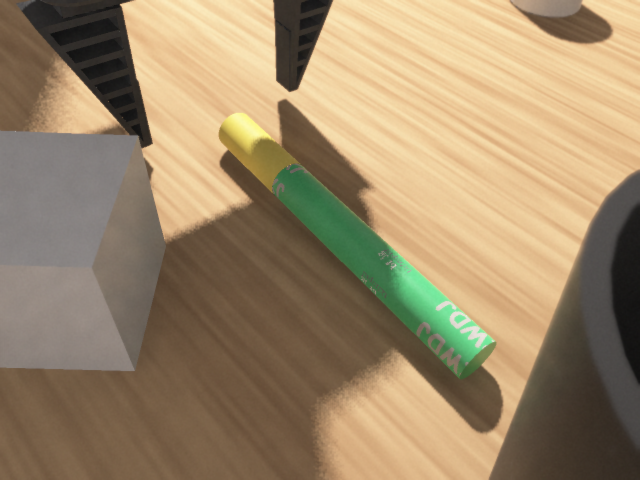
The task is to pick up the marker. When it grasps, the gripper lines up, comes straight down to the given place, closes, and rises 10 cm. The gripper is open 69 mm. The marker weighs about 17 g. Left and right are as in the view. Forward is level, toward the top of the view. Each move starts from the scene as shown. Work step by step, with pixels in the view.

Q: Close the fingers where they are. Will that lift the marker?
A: Open fingertips: (147, 137) and (282, 86)
Their height above the table: 7 mm
Way in: clear.
Between the pads: nothing. They close 11 mm to the side of it.
Answer: No.

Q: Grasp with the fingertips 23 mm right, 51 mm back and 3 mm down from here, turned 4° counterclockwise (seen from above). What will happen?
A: Open fingertips: (186, 235) and (328, 161)
Their height above the table: 4 mm
Way in: a finger hits the plastic cube at (138, 135).
Answer: A finger hits the plastic cube on the way in.
